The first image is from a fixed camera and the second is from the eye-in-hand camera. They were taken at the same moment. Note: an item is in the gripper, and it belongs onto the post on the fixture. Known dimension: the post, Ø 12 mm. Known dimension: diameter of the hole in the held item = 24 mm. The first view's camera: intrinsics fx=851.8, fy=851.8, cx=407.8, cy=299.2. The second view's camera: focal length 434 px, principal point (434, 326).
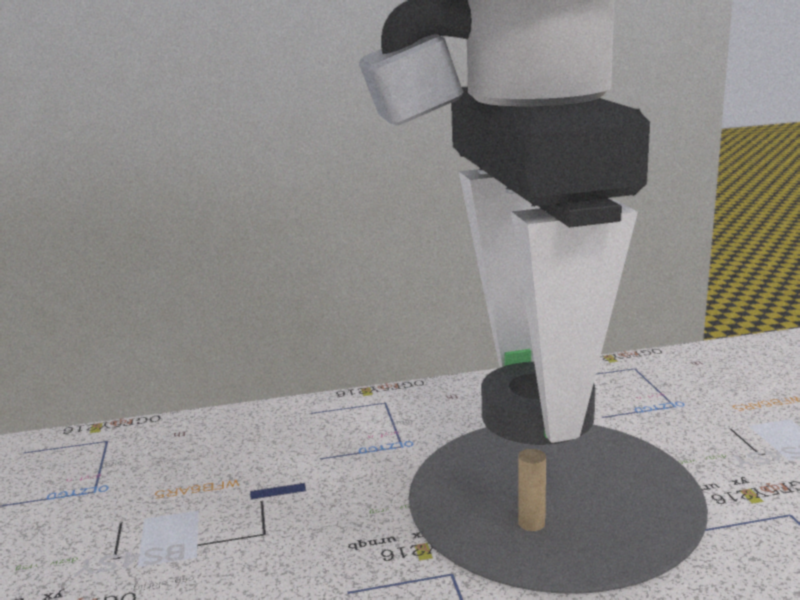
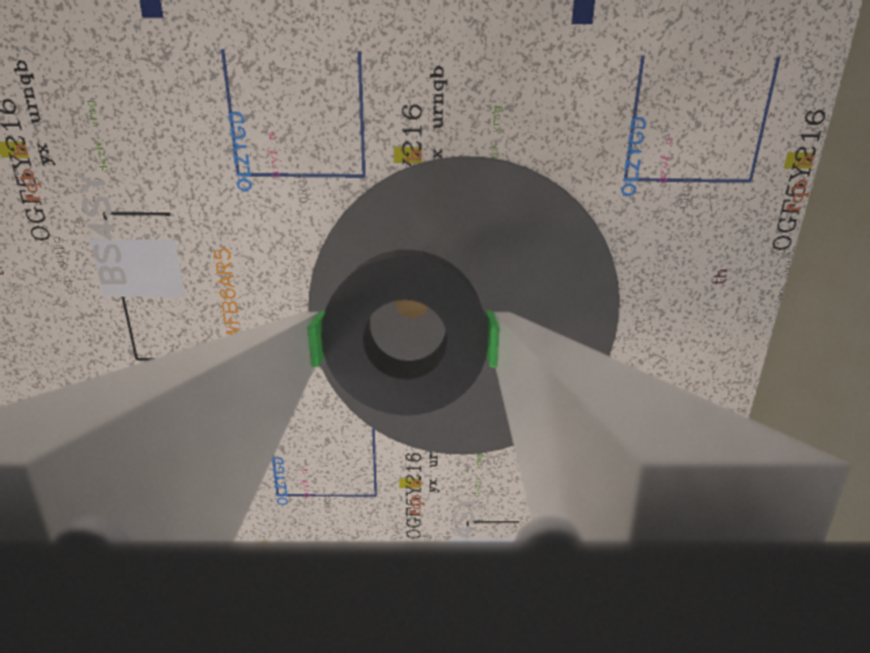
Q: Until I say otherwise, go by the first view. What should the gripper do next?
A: It's lined up and straight, so guide it straight on.
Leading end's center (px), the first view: (537, 416)
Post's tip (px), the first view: (532, 456)
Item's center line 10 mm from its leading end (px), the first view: (537, 395)
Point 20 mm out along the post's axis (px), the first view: (532, 415)
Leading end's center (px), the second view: (408, 325)
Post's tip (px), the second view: (412, 302)
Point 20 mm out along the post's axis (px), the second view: (409, 319)
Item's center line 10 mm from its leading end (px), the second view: (406, 335)
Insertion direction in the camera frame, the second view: [0.00, -0.32, 0.95]
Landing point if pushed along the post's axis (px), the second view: (411, 308)
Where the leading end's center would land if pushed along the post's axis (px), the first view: (537, 455)
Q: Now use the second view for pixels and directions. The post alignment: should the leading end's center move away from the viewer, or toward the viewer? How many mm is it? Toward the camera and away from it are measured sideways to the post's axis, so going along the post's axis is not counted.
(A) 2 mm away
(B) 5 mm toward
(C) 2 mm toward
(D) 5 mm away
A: C
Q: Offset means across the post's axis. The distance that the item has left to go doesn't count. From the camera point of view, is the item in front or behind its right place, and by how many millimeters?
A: Behind, 2 mm
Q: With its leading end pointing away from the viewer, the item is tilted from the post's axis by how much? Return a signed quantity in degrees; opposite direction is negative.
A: 0
